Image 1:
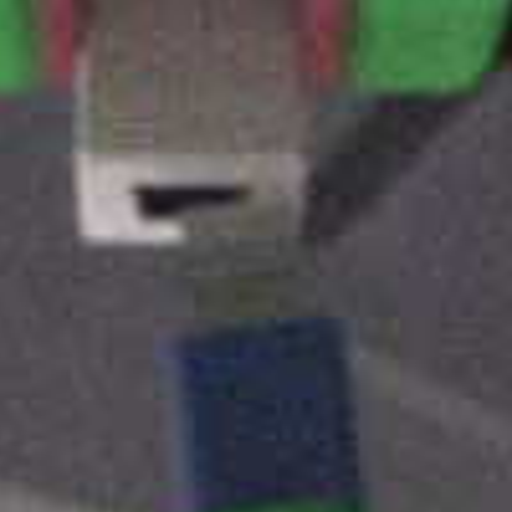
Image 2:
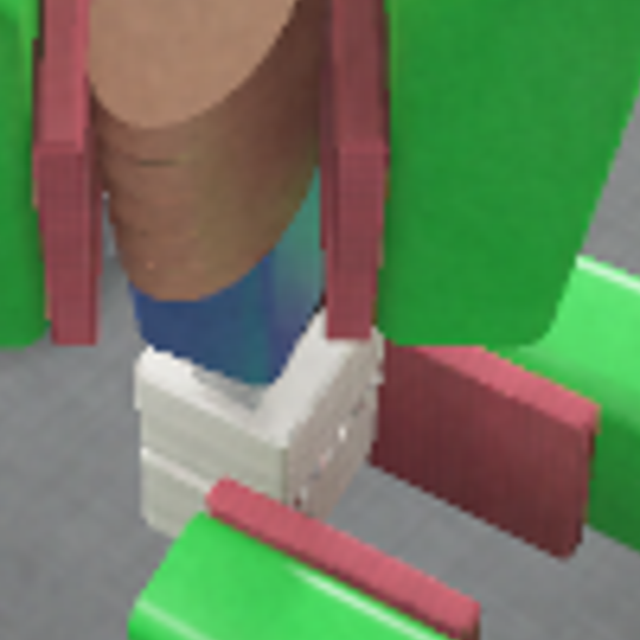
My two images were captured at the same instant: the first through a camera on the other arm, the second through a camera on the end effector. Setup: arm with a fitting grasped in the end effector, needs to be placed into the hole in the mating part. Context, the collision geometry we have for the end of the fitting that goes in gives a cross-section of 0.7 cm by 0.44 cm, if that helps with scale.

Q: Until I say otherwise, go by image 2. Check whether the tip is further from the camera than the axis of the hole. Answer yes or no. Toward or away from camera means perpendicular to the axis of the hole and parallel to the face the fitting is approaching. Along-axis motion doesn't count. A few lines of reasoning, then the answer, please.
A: Image 2: tip at x=245, y=353, hole at x=264, y=324
Image 1: tip at x=239, y=218, hole at x=191, y=203
Let g be the gap along the axis, d the offset away from image 2's camera, and s the offset to the right in image 2
s ≈ -1.1 mm
In image 2 it looks -1.8 mm out along the axis: 0.48 g + 0.88 d + 0.01 s = -1.8
In image 1 it looks 0.9 mm out along the axis: 0.88 g + 0.23 d - 0.42 s = 0.9
Solving: g = 1.2 mm, d = -2.7 mm
Final answer: No
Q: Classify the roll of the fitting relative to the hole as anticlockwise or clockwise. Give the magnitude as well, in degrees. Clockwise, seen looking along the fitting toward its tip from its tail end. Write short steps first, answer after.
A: Across its tip, its midline runs from x=212, y=340 to x=279, y=366
Matched to the hole, that would run from x=213, y=337 to x=277, y=369
So it's rolled about 7° anticlockwise
Final answer: Anticlockwise, 7°
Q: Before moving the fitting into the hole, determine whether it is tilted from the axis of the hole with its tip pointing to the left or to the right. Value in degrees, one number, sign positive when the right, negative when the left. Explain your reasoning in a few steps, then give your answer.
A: Tip at x=245, y=353
30 mm back along its center line: x=215, y=122
If it were straight, that would be at x=250, y=78
The difference has a component of 33.2 px to the left
At about 19.75 px/mm, that's 33.2 / 19.75 = 1.7 mm
Its tail end leans asin(1.7 / 30) = 3° that way, so its tip points to the right
Final answer: +3
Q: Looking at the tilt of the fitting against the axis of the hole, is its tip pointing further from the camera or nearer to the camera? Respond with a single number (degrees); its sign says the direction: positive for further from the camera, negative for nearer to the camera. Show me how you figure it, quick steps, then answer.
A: If it were straight, the fitting would be seen about 28° from end-on
It's seen about 23° from end-on
Its tail end leans 28 - 23 = 5° nearer to the camera, so its tip points further from the camera
Final answer: +5
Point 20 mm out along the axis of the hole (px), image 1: x=191, y=509
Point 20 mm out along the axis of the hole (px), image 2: x=269, y=150
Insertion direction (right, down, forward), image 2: [-0.01, 0.32, 0.95]
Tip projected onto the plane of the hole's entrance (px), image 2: x=245, y=363
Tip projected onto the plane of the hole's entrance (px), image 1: x=239, y=200
